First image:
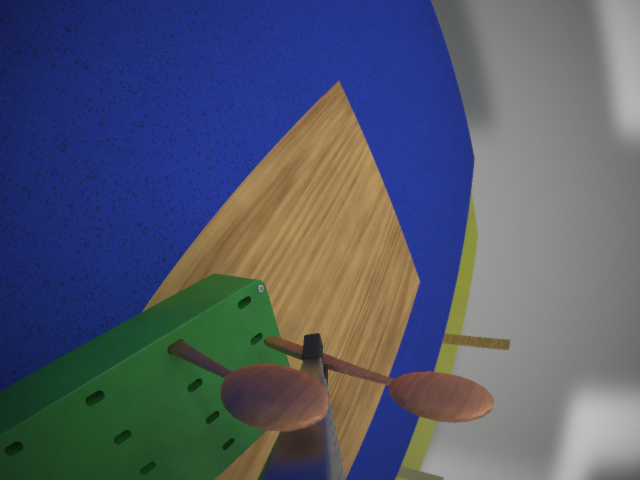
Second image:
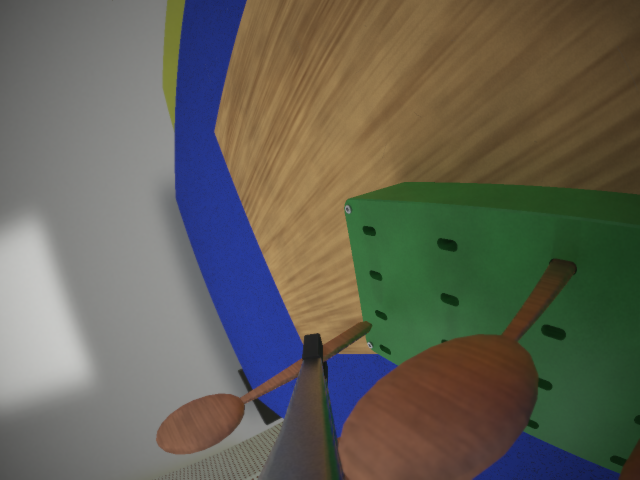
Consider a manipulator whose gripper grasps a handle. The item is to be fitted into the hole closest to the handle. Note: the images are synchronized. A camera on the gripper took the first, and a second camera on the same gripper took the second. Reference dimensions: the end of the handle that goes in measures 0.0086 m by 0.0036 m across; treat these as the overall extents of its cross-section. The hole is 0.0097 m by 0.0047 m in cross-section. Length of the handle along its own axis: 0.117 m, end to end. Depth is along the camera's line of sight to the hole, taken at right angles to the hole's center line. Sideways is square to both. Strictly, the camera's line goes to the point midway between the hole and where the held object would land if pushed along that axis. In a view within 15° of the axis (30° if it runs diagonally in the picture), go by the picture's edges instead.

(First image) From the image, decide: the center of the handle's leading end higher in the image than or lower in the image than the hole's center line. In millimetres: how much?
higher, 1.4 mm
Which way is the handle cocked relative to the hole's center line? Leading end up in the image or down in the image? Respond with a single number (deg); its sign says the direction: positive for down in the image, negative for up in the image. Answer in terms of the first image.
-3
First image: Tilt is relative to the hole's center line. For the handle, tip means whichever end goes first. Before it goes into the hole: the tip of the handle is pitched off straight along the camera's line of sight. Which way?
Away from the lens
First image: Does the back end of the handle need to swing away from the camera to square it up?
Yes
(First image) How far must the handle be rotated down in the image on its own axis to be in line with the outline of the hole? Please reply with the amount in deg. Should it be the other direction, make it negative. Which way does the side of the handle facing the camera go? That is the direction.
8
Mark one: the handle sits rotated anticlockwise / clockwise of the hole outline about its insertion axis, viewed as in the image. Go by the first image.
clockwise
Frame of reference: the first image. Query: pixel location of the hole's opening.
[256, 338]
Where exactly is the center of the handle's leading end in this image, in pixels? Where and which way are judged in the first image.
[267, 339]
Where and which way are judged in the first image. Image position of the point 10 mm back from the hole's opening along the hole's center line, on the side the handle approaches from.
[269, 342]
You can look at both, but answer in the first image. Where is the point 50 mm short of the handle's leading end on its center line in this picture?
[341, 366]
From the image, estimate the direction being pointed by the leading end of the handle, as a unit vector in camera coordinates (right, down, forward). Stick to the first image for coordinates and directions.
[-0.76, -0.03, 0.65]
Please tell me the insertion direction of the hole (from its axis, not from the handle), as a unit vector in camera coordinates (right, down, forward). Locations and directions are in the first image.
[-0.81, -0.01, 0.59]
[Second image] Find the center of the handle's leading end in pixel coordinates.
[368, 323]
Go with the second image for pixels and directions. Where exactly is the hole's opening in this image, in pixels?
[381, 315]
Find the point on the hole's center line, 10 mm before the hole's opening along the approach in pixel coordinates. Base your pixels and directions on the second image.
[367, 323]
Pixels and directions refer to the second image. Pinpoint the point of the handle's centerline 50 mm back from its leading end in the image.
[290, 373]
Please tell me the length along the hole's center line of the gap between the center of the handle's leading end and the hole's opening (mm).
8.5 mm
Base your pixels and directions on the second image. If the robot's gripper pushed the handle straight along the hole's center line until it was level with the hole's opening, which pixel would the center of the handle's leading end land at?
[380, 316]
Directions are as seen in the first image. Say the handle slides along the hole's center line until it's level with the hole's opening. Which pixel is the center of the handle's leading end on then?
[256, 336]
